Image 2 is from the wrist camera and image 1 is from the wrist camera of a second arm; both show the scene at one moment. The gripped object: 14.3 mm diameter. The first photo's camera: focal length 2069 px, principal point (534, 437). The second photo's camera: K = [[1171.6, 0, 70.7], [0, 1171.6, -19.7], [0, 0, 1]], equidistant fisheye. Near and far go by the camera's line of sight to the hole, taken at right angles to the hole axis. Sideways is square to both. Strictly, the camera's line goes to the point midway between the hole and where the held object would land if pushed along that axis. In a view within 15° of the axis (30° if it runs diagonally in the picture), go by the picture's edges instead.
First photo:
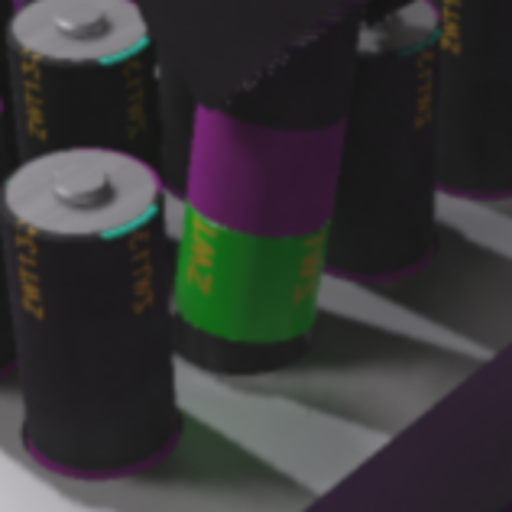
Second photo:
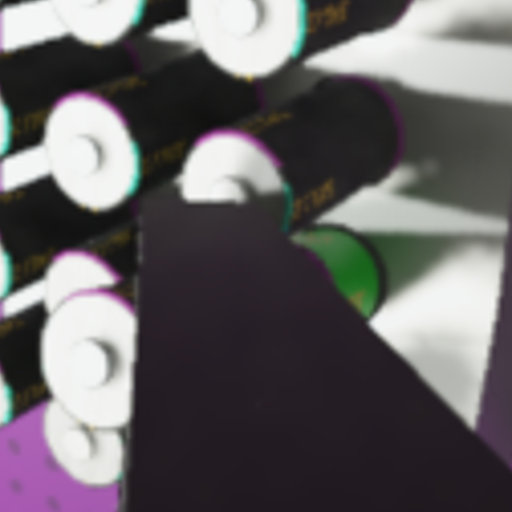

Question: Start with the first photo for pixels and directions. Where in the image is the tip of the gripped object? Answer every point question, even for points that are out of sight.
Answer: (244, 309)
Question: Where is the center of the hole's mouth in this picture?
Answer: (243, 328)
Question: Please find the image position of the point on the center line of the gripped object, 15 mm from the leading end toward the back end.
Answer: (263, 176)
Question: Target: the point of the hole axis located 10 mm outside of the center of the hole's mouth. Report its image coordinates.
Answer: (241, 249)
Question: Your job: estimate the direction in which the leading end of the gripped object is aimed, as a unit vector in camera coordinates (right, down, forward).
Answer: [-0.19, 0.84, 0.51]
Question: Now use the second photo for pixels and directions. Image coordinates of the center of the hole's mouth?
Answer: (336, 276)
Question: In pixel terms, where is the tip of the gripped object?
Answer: (328, 283)
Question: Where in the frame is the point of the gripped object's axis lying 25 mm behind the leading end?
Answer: (231, 317)
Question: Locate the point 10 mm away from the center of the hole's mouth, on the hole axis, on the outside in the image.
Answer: (299, 304)
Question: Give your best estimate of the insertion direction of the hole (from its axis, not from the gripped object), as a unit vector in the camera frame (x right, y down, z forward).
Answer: [0.65, -0.15, 0.75]
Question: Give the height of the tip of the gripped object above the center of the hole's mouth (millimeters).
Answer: 2
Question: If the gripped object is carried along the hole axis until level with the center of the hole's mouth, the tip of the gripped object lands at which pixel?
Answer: (337, 276)
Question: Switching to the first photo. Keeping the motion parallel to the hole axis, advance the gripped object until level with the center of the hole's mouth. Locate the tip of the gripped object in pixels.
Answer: (245, 328)
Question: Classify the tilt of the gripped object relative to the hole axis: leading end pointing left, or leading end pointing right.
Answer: left
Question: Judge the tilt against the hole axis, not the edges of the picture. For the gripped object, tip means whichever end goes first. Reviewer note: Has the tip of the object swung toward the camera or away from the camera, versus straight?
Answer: The tip has swung 9° toward the camera.
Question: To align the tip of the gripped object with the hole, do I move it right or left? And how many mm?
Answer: 0 mm
